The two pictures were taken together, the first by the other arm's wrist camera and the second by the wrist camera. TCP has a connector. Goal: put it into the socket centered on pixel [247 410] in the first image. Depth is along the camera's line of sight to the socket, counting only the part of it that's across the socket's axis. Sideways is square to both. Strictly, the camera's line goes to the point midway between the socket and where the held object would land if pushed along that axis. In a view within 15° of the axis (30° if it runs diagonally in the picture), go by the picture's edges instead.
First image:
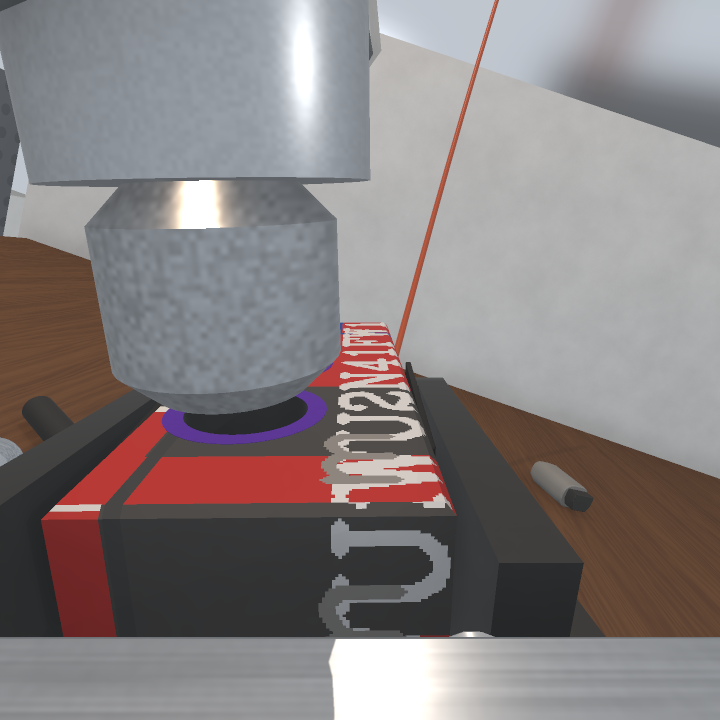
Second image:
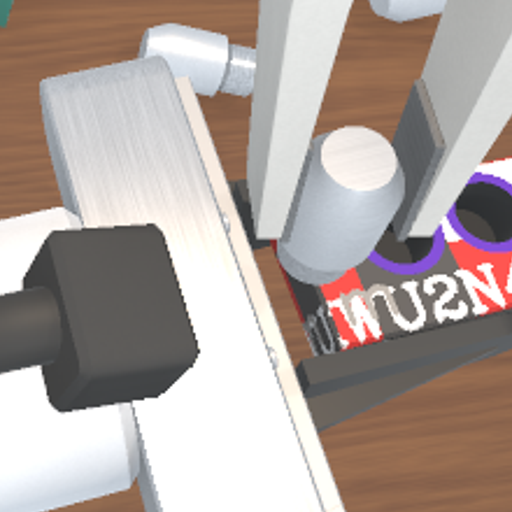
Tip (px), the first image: (235, 382)
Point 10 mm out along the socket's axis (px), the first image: (242, 339)
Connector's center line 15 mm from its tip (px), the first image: (212, 166)
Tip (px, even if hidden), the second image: (311, 255)
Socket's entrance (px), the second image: (399, 232)
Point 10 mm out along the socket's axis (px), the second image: (414, 212)
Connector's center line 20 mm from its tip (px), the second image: (333, 211)
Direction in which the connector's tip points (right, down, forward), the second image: [-0.02, 0.45, 0.89]
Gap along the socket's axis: 13 mm
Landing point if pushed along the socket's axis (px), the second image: (296, 279)
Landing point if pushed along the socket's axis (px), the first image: (245, 535)

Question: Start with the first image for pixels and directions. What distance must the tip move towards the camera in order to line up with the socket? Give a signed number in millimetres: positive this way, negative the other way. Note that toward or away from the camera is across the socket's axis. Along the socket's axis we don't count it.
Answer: -29

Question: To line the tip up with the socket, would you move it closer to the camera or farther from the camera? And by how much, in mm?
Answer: 29 mm farther

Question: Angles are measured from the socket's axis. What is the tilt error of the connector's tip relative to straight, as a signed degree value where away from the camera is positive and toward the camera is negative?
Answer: +3°

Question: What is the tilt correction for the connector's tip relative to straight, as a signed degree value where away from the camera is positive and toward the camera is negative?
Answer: -3°

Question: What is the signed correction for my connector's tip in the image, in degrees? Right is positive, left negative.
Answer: -2°

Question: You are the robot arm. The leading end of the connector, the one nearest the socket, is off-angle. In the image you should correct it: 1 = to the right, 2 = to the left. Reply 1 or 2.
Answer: 2

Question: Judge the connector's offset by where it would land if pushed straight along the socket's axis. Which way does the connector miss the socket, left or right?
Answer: left
